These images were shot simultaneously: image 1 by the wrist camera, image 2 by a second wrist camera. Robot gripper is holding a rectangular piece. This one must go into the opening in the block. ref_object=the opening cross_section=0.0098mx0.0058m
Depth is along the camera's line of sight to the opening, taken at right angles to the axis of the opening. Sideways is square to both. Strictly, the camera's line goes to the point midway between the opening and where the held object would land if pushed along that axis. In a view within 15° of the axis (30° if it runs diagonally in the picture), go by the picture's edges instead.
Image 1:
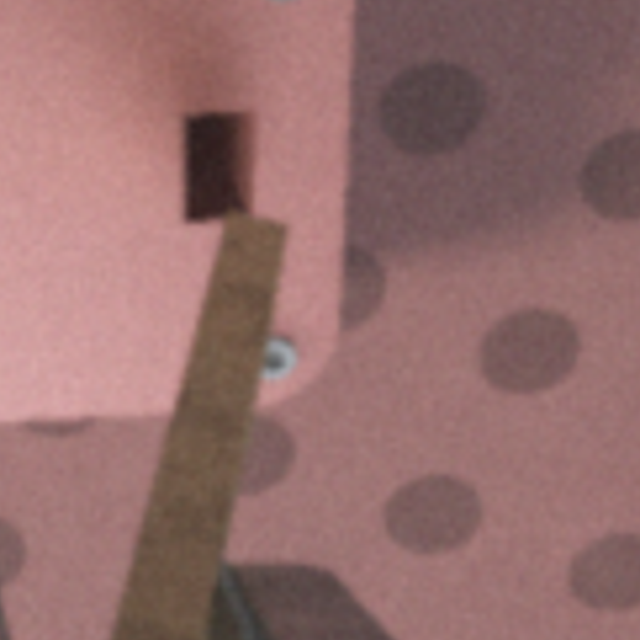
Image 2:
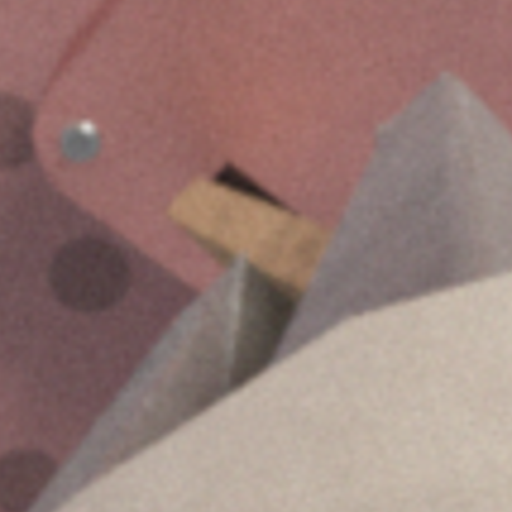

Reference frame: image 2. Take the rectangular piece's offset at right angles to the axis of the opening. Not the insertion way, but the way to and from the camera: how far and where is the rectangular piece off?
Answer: 1.8 mm too close to the camera
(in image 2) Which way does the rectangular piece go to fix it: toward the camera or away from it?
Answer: Away from the camera, 1.8 mm.
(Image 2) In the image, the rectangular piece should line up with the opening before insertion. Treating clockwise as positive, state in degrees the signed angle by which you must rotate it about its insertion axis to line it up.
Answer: -6°
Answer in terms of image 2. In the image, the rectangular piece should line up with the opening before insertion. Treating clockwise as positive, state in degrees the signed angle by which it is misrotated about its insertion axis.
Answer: +6°
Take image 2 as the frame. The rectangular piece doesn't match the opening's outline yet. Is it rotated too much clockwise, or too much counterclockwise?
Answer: It's rotated too much clockwise.
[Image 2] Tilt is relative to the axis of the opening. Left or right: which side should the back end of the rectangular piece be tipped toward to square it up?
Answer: Left
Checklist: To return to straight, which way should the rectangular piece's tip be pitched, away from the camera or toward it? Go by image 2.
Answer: The tip should be pitched 17° toward the camera.
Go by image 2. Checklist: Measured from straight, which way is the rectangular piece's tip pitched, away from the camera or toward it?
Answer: The tip is pitched 17° away from the camera.
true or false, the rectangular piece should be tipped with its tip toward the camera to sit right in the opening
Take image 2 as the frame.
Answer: true
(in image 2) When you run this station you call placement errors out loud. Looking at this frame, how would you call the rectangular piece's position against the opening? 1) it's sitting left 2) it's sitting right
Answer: 1
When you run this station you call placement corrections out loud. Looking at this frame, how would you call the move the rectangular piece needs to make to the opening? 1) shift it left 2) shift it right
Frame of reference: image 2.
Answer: 2
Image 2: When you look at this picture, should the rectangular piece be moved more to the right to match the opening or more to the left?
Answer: right
